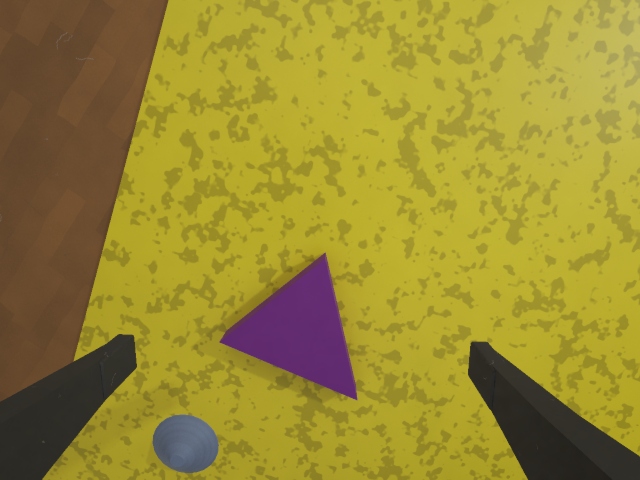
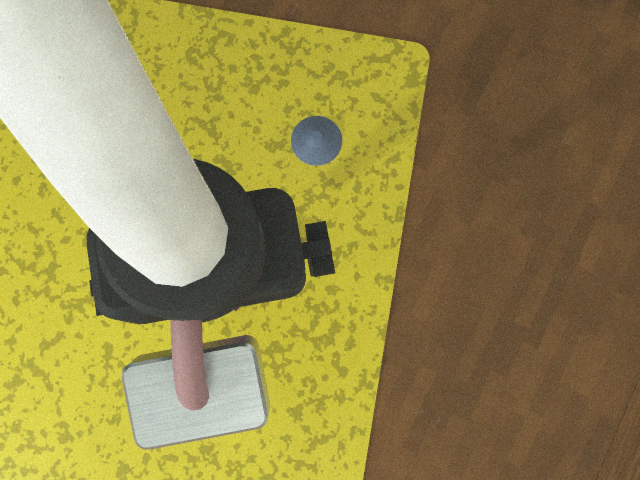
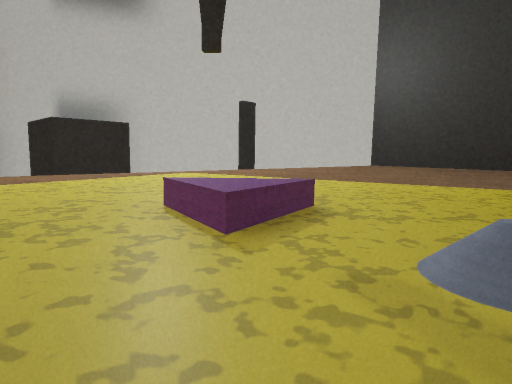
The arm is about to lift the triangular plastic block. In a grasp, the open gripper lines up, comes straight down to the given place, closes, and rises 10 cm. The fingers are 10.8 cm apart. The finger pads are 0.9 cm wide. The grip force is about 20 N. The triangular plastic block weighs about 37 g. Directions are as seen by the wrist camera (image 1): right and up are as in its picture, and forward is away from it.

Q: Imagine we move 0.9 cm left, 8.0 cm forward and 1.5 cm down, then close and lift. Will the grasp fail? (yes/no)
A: yes

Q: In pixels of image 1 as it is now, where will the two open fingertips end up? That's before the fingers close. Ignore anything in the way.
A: (190, 336) and (394, 340)

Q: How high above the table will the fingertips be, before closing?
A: 1.9 cm
